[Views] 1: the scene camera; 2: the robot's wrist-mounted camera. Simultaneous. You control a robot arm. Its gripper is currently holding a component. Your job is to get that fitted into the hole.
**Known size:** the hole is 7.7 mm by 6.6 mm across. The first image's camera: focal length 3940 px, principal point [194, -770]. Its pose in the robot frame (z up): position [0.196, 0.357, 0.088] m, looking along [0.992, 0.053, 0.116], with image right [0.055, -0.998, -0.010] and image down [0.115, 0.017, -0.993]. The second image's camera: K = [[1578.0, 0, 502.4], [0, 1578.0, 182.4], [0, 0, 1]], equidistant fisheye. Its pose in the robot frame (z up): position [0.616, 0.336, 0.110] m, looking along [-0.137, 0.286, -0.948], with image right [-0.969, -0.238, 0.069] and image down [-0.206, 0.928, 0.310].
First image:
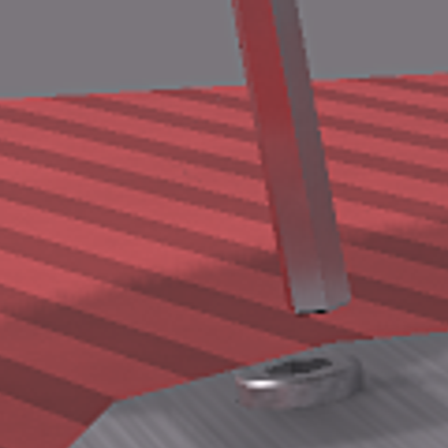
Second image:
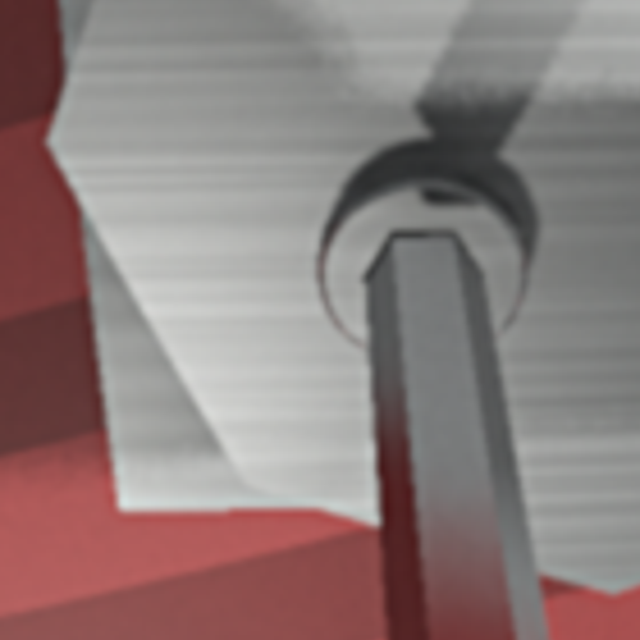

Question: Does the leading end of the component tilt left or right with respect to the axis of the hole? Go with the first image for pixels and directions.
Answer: Right
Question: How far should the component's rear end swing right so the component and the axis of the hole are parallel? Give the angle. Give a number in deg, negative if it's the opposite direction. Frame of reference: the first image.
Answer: 3
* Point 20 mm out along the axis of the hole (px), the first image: [270, 168]
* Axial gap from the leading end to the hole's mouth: 5.5 mm
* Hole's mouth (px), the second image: [423, 278]
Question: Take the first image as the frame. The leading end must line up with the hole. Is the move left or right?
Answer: Left
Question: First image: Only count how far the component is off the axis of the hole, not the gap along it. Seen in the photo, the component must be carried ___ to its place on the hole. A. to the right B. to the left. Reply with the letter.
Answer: B
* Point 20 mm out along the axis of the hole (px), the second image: [432, 469]
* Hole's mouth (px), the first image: [298, 367]
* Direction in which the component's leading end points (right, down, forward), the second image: [-0.10, -0.48, 0.87]
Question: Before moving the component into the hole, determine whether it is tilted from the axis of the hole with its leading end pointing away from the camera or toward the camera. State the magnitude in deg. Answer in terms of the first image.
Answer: Away, 3 deg
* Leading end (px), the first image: [319, 307]
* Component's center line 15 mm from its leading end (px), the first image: [293, 160]
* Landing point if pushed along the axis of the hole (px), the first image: [327, 361]
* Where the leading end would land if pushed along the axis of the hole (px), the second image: [422, 234]
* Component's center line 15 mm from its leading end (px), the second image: [443, 436]
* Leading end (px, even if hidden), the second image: [424, 277]
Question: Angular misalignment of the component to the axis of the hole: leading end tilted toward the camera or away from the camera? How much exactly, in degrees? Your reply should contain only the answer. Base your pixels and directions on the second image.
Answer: Toward, 3 deg
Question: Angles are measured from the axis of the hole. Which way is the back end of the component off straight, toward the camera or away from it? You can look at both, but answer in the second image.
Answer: Away from the camera, by 3°.
